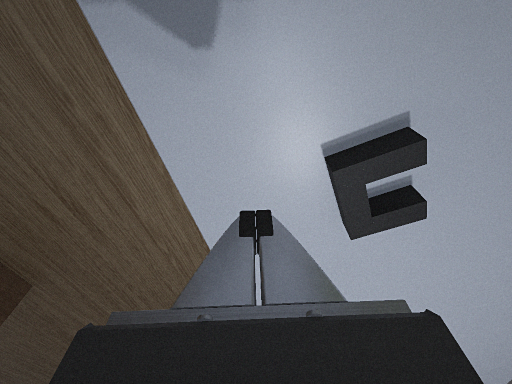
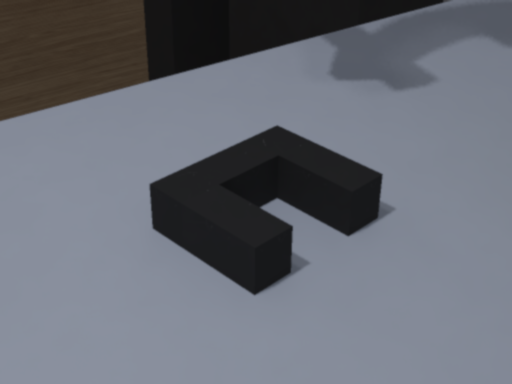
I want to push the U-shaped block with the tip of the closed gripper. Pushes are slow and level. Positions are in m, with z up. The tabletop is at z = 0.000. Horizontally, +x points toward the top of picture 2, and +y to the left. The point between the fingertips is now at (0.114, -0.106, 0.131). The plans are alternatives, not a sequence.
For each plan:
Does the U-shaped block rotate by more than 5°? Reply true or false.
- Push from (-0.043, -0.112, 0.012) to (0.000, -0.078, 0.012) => true
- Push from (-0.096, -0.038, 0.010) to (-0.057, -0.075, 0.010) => false
